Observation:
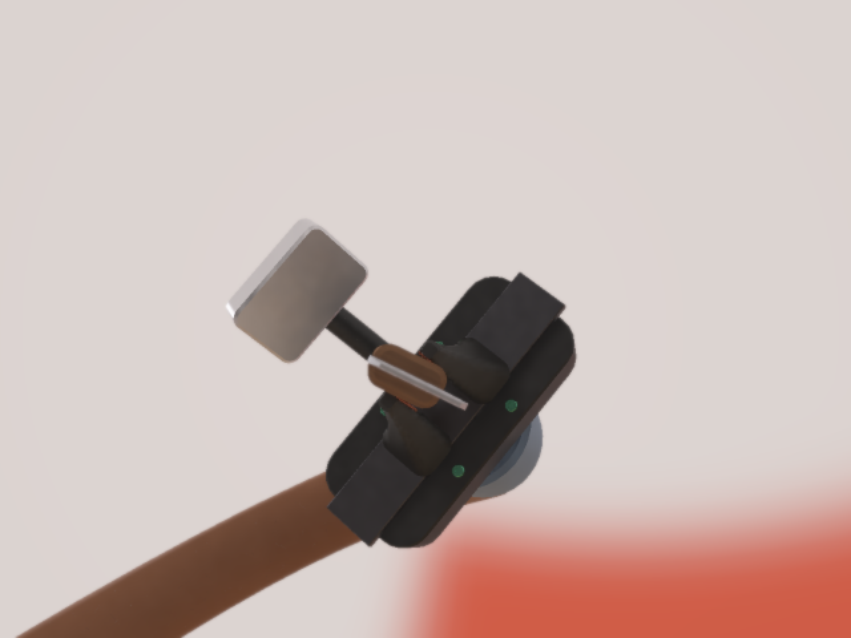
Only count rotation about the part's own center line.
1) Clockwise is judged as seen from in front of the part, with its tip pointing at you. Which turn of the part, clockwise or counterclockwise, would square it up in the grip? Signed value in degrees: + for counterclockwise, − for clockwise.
-13
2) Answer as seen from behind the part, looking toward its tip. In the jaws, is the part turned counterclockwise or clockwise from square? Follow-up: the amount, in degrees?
clockwise, 13 degrees
